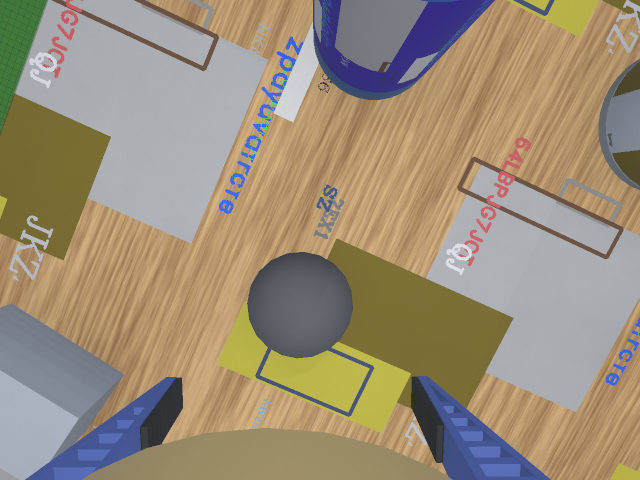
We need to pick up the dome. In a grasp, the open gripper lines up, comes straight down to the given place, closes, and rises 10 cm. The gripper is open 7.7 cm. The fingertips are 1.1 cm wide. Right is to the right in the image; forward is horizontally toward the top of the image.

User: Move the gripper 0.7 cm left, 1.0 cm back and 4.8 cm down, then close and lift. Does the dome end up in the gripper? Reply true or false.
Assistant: false
